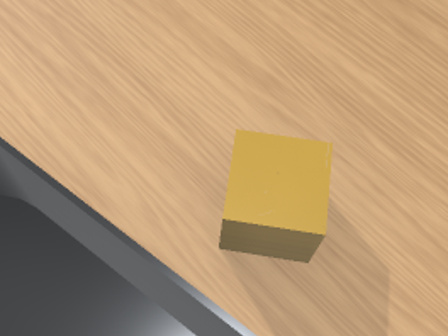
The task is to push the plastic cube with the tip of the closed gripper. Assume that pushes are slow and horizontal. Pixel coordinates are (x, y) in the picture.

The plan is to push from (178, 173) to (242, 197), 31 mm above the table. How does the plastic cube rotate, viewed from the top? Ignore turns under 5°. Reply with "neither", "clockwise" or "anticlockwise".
anticlockwise
